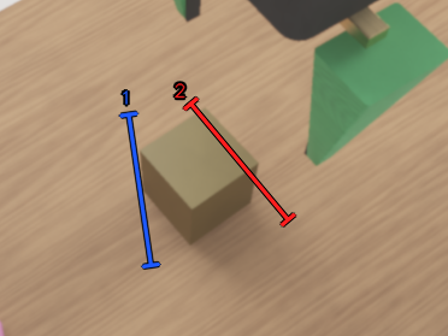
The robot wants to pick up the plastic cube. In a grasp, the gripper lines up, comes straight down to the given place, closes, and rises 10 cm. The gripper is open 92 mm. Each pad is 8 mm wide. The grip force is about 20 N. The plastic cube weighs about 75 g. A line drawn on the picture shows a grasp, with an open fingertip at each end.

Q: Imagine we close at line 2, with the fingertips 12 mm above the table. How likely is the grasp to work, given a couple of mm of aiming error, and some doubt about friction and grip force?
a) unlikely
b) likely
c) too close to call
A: a
